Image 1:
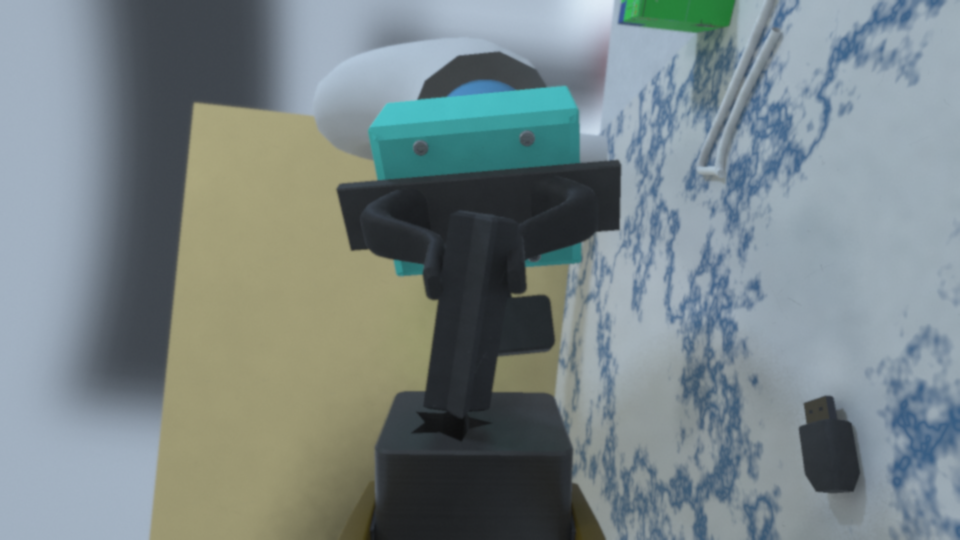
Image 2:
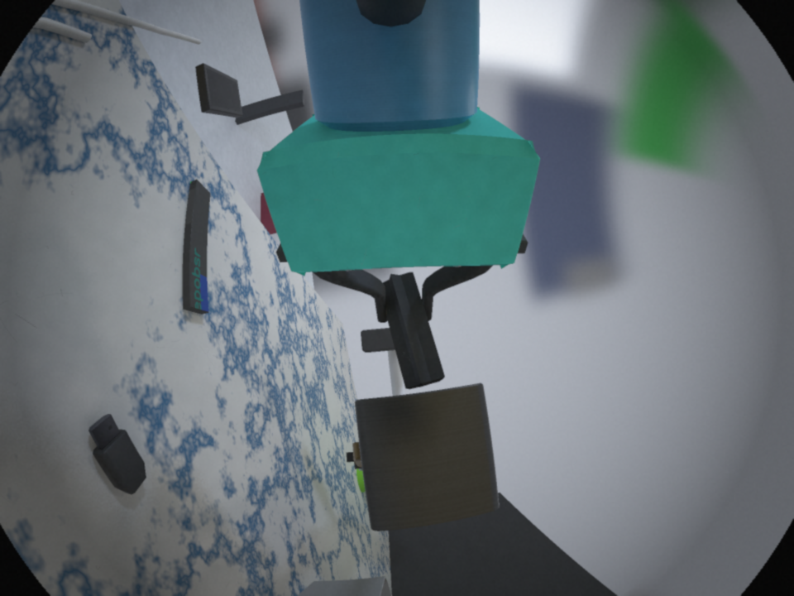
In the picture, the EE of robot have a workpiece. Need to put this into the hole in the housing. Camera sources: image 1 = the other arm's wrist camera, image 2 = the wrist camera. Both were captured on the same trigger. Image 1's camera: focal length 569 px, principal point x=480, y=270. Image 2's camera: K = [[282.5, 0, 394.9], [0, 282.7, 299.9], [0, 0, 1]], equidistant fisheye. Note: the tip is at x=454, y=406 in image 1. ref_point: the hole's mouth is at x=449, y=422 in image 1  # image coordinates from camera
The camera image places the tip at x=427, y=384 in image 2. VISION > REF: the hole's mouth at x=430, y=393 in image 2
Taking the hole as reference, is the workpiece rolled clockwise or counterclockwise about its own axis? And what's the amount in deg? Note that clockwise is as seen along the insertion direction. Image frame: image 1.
clockwise, 4°
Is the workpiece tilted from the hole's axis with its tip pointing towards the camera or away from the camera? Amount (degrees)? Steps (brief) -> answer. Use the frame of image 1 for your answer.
If it were straight, the workpiece would be seen about 68° from end-on
It's seen about 68° from end-on
Its tail end leans 68 - 68 = 0°
Answer: 0°
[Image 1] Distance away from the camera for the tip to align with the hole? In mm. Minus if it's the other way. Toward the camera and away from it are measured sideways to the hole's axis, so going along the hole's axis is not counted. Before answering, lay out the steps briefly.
Image 1: tip at x=454, y=406, hole at x=449, y=422
Image 2: tip at x=427, y=384, hole at x=430, y=393
Let g be the gap along the axis, d the offset away from image 1's camera, and s the offset to the right in image 1
s ≈ 1.3 mm
In image 1 it looks 4.3 mm out along the axis: 0.91 g + 0.4 d = 4.3
In image 2 it looks 4.1 mm out along the axis: 1.0 g + 0.04 d + 0.01 s = 4.1
Solving: g = 4.0 mm, d = 1.6 mm
Answer: -1.6
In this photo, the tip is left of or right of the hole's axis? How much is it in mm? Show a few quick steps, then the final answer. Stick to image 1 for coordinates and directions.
Tip at x=454, y=406, hole at x=449, y=422
Gap along the axis ≈ 4.0 mm
Pushed straight in, it lands at x=454, y=420
Its miss has a component of 4.9 px right
Scale that way ≈ 3.62 px/mm
Offset = 4.9 / 3.62 = 1.4 mm
Answer: right, 1.4 mm
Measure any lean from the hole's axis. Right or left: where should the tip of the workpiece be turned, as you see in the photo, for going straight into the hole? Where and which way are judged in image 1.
right
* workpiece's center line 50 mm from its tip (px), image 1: x=480, y=227
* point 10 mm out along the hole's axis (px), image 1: x=449, y=387
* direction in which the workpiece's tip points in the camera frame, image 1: [-0.15, 0.98, 0.15]
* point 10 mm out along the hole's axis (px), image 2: x=427, y=371
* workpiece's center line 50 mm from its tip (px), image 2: x=398, y=285
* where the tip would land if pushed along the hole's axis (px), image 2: x=428, y=393
